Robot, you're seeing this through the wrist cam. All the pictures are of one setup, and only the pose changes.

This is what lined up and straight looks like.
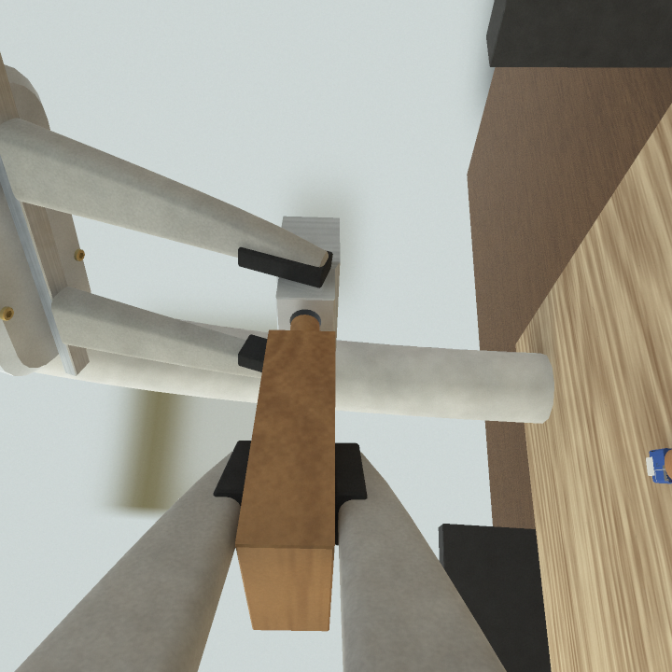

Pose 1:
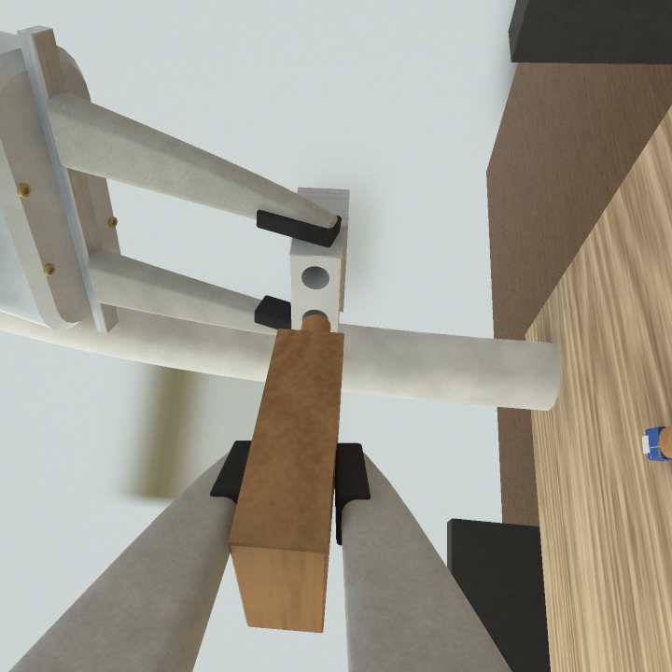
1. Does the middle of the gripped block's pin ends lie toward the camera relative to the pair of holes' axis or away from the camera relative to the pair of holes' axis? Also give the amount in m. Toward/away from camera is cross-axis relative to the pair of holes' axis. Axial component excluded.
toward, 0.0008 m

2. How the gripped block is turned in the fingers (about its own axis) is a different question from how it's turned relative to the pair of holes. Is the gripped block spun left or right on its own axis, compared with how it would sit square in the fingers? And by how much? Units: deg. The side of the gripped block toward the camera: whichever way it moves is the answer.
0 degrees

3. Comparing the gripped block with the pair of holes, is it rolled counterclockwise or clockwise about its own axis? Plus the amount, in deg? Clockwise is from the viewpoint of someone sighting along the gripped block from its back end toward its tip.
0 degrees

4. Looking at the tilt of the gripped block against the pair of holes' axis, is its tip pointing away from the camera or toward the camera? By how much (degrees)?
0 degrees
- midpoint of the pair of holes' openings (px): [315, 299]

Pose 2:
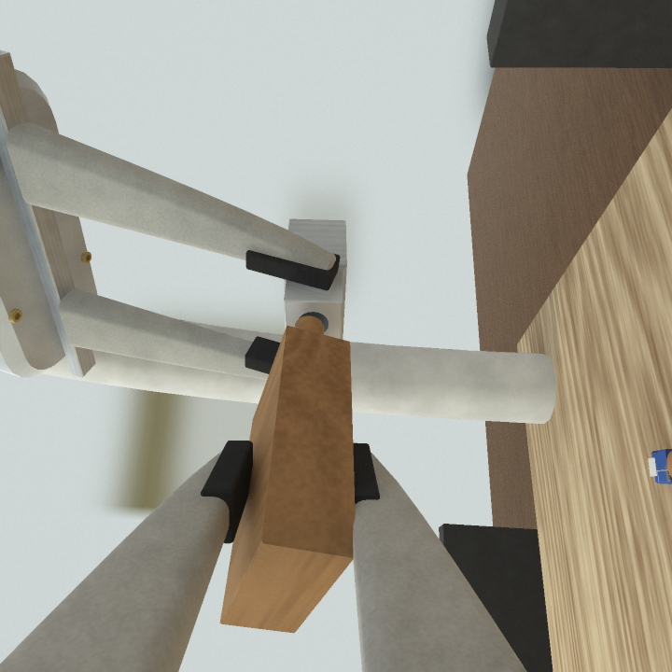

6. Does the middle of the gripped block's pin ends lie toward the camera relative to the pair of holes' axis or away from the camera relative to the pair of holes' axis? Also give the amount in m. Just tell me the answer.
toward, 0.0010 m

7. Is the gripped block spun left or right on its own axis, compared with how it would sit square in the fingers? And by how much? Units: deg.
right, 17 degrees

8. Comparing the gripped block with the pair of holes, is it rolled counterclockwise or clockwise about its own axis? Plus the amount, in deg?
clockwise, 17 degrees

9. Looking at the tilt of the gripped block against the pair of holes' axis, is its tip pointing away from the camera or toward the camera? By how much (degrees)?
0 degrees
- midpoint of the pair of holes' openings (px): [313, 346]

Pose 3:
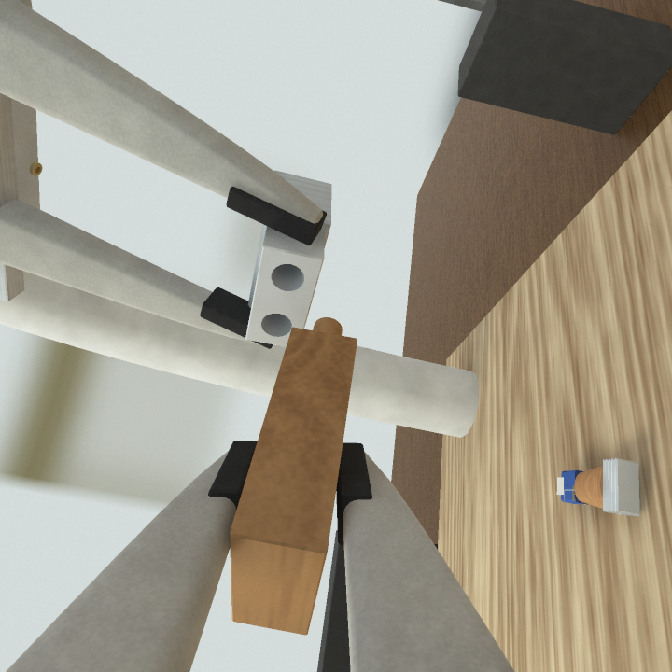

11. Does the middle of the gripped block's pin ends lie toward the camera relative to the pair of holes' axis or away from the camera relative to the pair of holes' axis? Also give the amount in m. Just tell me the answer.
away, 0.0139 m

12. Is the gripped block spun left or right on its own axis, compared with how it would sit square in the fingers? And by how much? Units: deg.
right, 5 degrees

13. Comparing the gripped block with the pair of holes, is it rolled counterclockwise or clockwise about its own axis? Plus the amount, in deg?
counterclockwise, 7 degrees

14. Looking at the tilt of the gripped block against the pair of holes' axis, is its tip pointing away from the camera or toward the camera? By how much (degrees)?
0 degrees
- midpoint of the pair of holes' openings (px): [282, 302]

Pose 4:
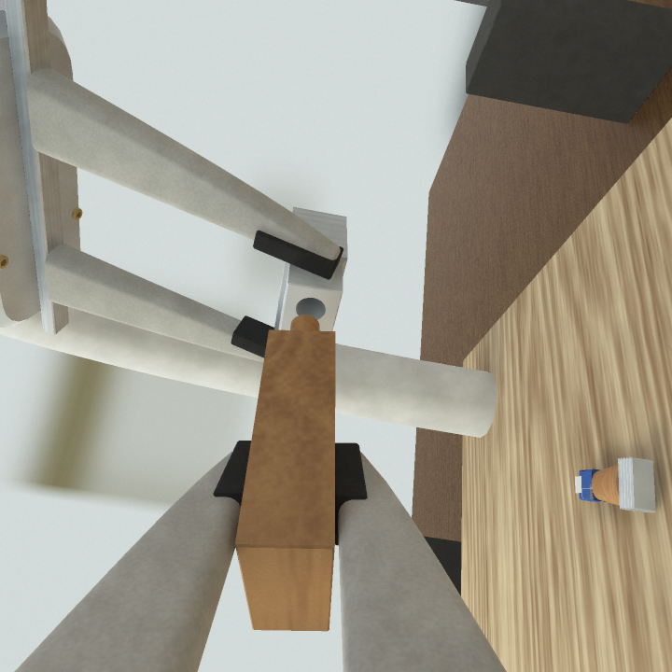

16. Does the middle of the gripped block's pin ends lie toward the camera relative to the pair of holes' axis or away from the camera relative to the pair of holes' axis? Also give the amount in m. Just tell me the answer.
toward, 0.0021 m

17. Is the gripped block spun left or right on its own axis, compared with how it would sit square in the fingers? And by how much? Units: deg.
0 degrees

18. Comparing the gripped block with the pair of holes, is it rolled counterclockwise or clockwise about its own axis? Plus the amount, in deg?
counterclockwise, 10 degrees

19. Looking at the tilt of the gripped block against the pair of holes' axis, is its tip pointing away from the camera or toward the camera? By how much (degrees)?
0 degrees
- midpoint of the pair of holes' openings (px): [306, 331]

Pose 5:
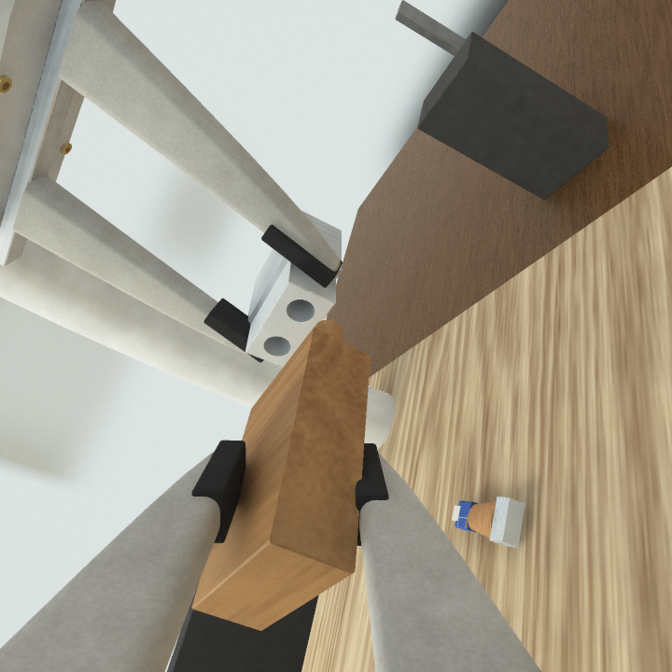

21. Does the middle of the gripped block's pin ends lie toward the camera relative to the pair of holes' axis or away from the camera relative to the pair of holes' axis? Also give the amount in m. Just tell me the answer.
toward, 0.0068 m

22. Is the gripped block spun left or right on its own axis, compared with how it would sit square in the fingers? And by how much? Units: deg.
right, 29 degrees

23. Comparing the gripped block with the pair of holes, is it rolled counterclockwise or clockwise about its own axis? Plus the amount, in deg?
clockwise, 1 degree
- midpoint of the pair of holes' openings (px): [288, 329]

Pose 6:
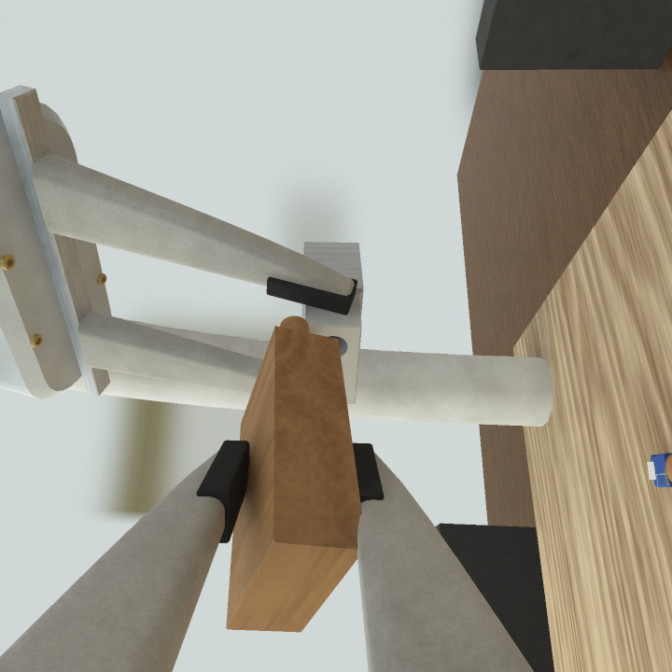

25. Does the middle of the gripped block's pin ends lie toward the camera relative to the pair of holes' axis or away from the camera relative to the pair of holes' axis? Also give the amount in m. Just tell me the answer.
toward, 0.0091 m

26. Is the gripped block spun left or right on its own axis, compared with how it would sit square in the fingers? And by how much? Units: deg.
right, 18 degrees

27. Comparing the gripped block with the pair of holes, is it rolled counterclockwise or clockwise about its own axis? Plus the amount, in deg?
clockwise, 18 degrees

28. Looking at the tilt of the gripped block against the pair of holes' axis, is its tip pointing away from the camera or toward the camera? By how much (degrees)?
0 degrees
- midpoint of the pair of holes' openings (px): [331, 368]
